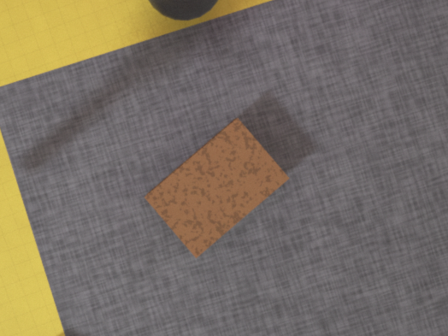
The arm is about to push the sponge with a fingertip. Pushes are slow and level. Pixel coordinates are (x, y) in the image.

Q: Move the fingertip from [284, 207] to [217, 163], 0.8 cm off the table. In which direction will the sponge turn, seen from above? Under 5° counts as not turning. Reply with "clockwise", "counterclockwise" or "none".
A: counterclockwise
